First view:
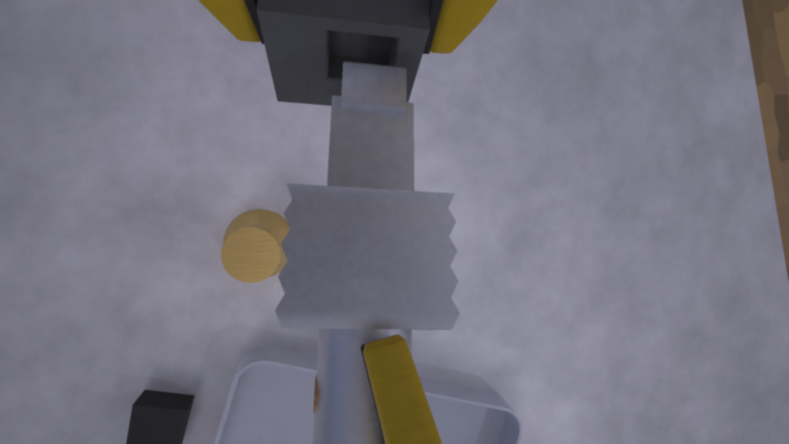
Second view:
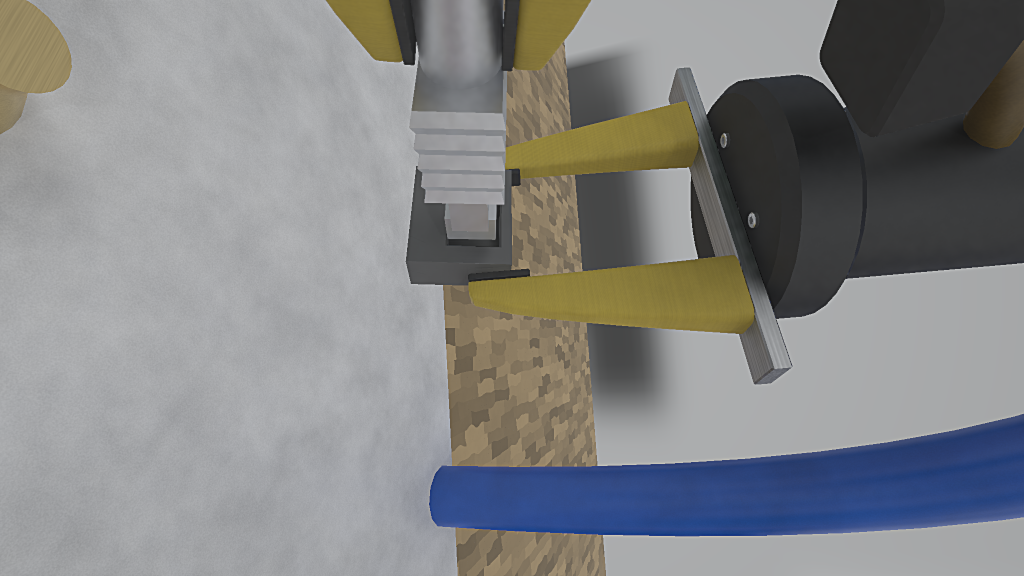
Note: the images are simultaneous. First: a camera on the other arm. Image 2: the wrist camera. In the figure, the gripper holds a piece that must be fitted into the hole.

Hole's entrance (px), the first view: (360, 60)
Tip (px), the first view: (372, 82)
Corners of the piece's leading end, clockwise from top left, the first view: (344, 61), (404, 67), (395, 100), (343, 96)
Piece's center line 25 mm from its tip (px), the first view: (369, 170)
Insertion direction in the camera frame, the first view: [0.00, -0.95, 0.31]
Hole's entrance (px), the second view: (474, 223)
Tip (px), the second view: (472, 220)
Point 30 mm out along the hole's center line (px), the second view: (474, 165)
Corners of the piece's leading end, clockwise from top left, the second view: (451, 202), (495, 203), (494, 239), (449, 238)
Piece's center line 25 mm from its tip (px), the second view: (469, 170)
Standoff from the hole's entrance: 0.6 cm
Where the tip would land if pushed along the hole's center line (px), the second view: (472, 231)
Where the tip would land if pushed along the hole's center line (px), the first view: (372, 62)
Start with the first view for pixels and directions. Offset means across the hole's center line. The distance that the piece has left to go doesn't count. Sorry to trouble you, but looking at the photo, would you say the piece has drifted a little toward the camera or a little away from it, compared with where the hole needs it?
away
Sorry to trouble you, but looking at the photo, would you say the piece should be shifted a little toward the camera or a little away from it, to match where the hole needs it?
toward
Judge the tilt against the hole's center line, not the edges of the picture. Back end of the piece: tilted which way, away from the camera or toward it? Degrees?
Away from the camera, 2°
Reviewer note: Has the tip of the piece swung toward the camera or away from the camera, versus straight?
The tip has swung 2° toward the camera.
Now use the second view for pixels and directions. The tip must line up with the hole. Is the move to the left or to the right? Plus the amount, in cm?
0.1 cm right
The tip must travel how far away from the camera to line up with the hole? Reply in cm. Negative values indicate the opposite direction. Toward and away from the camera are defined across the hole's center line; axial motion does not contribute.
+0.3
